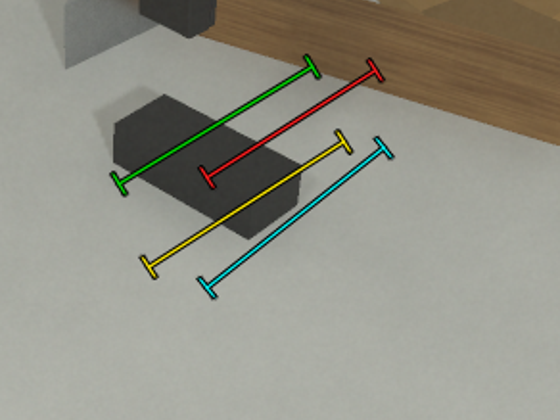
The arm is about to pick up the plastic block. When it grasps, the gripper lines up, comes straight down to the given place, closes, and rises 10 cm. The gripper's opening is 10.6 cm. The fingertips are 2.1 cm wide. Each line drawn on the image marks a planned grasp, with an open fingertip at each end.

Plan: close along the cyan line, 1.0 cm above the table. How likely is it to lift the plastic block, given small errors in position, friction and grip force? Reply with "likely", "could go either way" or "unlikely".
unlikely
